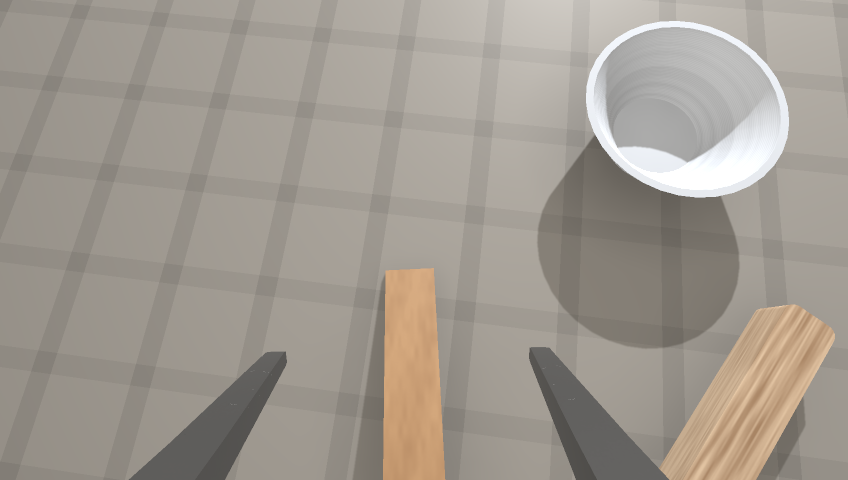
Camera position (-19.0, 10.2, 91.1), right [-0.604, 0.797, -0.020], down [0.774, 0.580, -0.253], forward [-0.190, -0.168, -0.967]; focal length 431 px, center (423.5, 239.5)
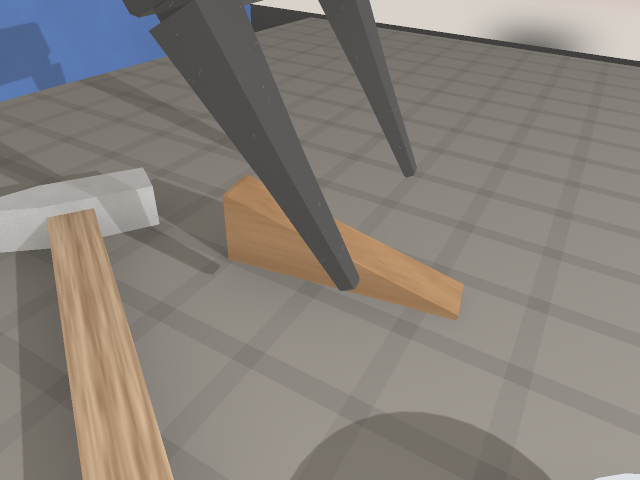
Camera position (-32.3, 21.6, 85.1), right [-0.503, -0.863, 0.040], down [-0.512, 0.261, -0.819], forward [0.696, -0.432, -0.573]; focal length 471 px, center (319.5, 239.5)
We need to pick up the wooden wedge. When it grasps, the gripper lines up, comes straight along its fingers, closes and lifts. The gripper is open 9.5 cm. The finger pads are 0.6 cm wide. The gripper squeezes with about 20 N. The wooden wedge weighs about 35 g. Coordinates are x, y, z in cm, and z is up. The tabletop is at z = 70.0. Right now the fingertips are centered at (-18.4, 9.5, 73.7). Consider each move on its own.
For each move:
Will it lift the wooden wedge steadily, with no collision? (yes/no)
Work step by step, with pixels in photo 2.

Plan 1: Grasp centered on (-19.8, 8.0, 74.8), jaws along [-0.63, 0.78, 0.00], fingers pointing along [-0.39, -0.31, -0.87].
Open fingertips: (417, 268) and (453, 162)
Their height above the table: 4.8 cm
Way in: clear.
Between the pads: nothing. They close 4.8 cm to the side of it.
Answer: no

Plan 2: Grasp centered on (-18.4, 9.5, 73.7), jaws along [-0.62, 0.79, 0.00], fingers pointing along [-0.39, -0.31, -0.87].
Open fingertips: (354, 281) and (409, 176)
Their height above the table: 3.7 cm
Way in: clear.
Between the pads: nothing. They close 2.5 cm to the side of it.
Answer: no
